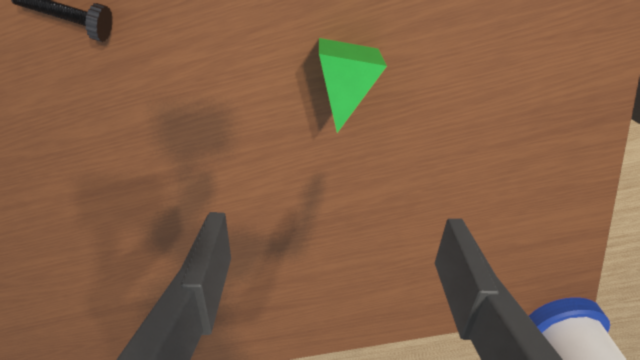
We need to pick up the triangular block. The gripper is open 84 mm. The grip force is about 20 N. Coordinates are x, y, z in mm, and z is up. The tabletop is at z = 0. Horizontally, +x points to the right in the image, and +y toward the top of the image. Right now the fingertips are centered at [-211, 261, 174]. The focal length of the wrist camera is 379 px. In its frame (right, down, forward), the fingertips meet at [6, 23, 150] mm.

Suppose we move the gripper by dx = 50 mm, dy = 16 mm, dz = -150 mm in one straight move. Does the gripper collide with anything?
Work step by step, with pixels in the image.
Path of the gripper's tip: [335, 239] to [398, 75]
Height above the table: 174 mm to 24 mm
After 140 mm, a finger hits the triangular block at [330, 67].
Answer: Yes

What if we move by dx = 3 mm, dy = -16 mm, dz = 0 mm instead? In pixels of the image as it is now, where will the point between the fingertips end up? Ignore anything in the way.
[341, 268]

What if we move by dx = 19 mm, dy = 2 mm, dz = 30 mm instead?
[396, 296]

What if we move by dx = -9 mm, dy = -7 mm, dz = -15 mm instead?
[313, 227]

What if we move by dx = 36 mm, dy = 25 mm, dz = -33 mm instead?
[416, 144]

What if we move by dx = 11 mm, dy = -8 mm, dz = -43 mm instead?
[353, 191]

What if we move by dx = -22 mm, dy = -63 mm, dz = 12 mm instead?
[285, 357]

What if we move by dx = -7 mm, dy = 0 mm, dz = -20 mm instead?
[317, 208]

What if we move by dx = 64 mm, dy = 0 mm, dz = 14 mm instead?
[510, 265]
